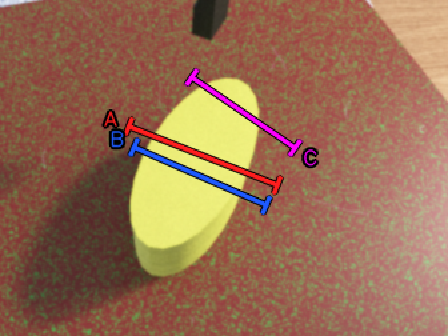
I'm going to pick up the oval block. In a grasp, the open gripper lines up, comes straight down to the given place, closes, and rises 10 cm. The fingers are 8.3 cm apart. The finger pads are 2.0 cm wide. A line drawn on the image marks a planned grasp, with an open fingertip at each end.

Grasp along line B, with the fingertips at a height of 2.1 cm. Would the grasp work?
Yes
